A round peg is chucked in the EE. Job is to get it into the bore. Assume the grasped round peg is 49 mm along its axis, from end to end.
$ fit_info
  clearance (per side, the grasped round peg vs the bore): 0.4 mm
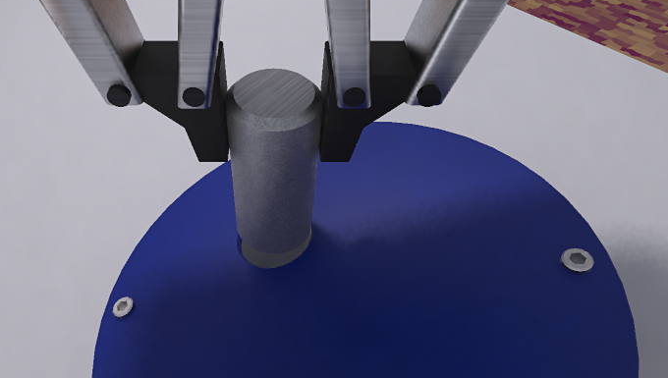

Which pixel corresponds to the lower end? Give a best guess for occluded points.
[274, 226]
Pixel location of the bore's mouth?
[274, 234]
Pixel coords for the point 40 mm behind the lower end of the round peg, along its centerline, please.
[274, 123]
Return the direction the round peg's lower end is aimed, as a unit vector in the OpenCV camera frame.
[0.00, 0.67, 0.74]
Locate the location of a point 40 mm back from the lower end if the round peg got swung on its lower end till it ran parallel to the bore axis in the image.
[228, 125]
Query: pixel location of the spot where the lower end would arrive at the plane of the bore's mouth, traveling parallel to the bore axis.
[278, 235]
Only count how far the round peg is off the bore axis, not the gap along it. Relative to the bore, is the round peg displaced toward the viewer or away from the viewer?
Toward the viewer
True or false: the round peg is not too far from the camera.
True
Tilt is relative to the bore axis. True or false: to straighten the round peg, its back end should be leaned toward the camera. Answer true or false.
false
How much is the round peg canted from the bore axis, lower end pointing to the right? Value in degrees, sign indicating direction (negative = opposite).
-14.5
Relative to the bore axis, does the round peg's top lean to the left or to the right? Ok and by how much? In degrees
Right, 14.5°
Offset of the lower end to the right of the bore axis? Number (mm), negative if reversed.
0.9
